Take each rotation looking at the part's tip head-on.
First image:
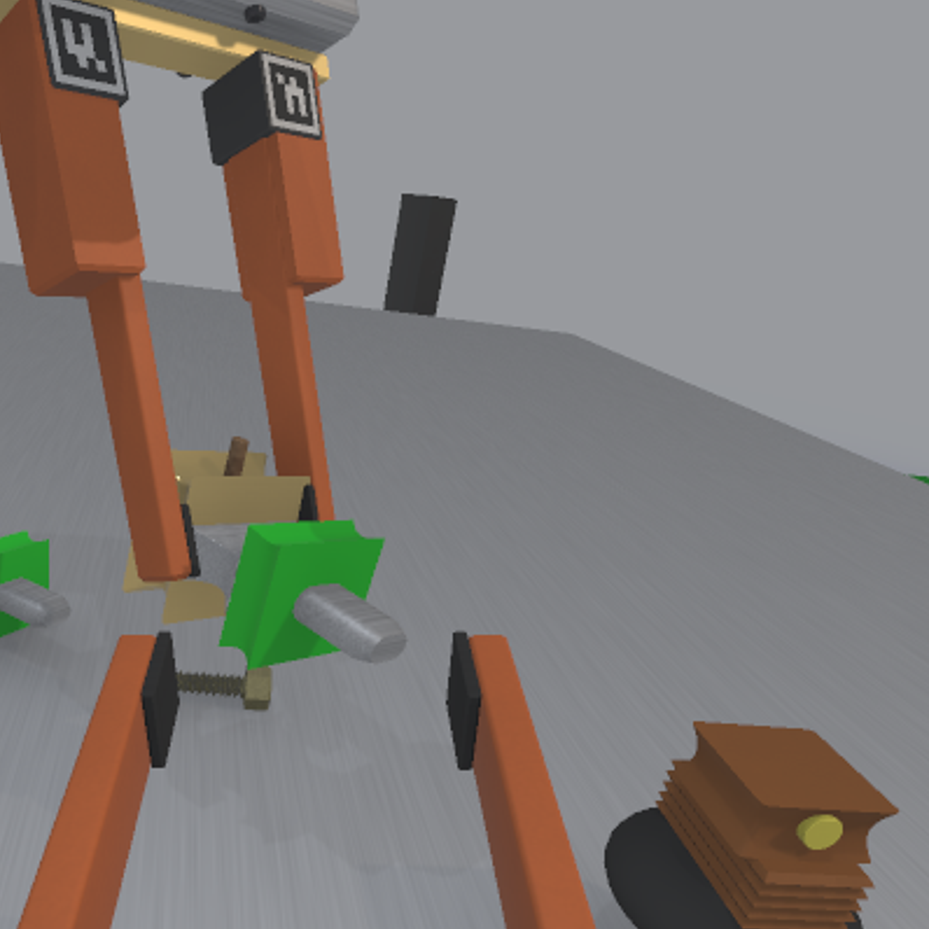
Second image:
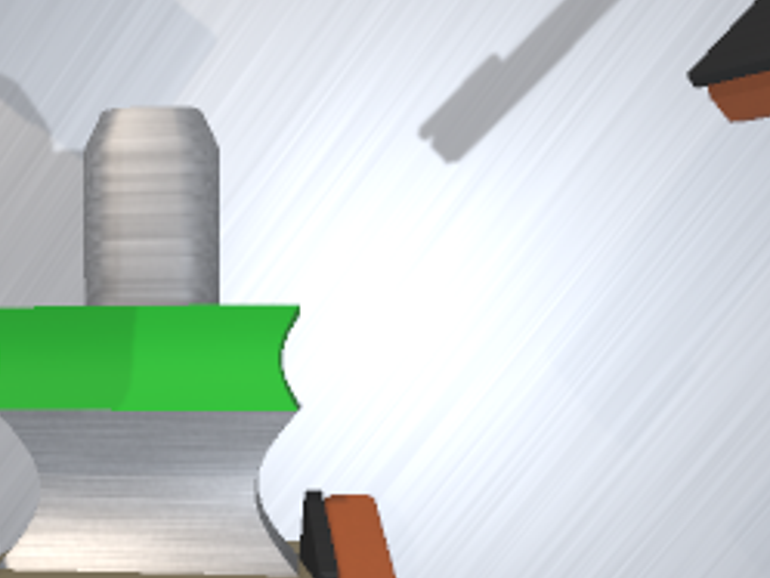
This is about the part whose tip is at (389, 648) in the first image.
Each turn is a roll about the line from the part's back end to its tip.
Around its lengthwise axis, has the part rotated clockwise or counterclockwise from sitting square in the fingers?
clockwise
